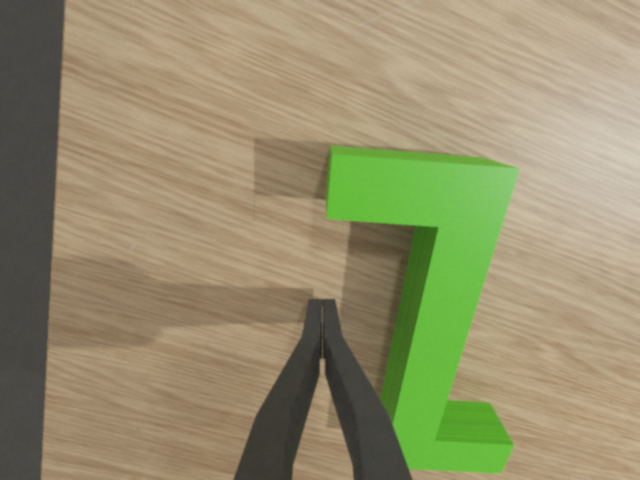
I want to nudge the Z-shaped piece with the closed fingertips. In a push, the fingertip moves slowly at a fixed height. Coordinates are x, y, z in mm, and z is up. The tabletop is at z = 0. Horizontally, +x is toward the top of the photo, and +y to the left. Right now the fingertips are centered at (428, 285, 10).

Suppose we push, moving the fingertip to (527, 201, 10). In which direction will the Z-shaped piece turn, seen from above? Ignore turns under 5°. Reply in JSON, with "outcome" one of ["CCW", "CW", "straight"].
{"outcome": "CW"}
